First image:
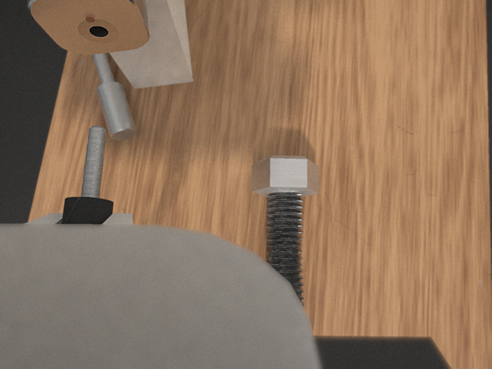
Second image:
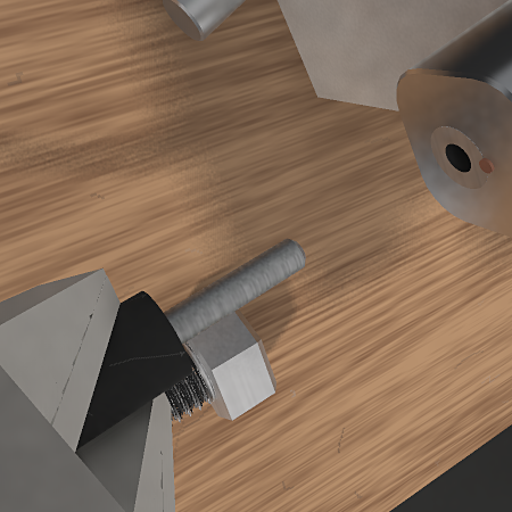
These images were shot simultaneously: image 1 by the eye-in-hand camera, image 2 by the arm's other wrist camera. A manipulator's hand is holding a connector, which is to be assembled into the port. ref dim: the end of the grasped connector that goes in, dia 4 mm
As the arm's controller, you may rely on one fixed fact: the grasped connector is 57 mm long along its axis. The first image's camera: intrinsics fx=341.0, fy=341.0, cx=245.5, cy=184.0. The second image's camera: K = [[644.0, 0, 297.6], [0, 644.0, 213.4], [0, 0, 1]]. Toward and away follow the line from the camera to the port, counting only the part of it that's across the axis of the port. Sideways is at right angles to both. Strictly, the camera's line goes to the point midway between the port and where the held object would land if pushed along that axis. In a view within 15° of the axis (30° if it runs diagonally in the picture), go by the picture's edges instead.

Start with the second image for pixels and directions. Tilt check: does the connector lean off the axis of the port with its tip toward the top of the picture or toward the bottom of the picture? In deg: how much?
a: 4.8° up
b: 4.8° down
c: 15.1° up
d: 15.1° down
b
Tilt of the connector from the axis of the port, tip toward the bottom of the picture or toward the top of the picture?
Down
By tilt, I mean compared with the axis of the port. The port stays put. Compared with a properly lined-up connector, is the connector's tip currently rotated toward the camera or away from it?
The tip is rotated 6.7° away from the camera.
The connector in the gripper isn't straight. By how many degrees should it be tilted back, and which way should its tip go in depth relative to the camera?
6.7°, tip toward the camera
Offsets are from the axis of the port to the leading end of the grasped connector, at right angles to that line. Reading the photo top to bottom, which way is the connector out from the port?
Toward the top
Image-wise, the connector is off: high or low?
High
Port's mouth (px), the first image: x=98, y=31
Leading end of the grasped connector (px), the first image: x=98, y=128
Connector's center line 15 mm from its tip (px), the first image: x=91, y=188
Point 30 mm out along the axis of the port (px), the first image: x=105, y=145
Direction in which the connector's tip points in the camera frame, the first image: [0.01, -0.97, 0.23]
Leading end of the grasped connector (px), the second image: x=298, y=250
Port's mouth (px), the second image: x=458, y=158
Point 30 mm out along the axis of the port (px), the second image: x=278, y=297
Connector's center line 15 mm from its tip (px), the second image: x=189, y=317
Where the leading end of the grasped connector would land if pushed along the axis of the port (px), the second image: x=443, y=141
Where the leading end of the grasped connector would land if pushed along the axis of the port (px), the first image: x=93, y=37
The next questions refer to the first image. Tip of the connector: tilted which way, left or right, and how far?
8.2° to the right
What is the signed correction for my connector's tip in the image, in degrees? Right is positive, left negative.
-8.2°
